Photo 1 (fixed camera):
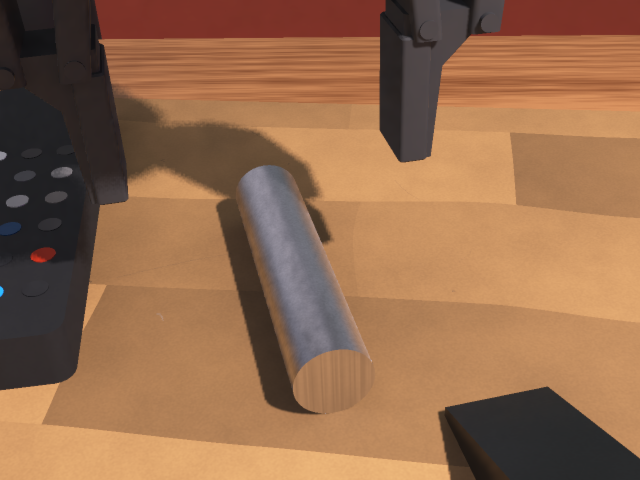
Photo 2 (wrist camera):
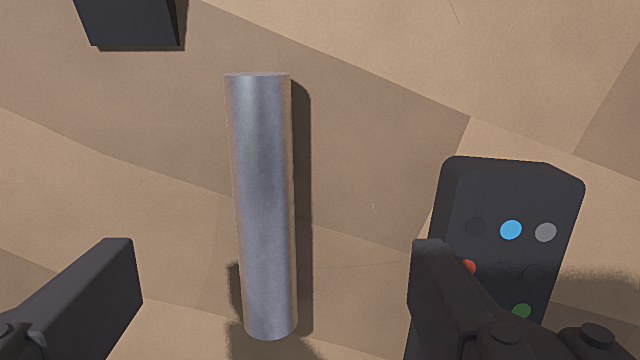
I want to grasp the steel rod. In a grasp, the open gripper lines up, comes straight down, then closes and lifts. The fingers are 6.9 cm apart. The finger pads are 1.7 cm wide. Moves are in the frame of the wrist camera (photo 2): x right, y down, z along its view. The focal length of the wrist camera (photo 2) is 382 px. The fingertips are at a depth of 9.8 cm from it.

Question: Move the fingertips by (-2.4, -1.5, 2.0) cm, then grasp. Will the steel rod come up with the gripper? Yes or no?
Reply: No

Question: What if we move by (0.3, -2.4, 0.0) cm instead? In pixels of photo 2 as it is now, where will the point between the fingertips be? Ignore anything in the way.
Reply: (285, 178)

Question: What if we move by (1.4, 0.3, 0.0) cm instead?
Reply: (331, 283)
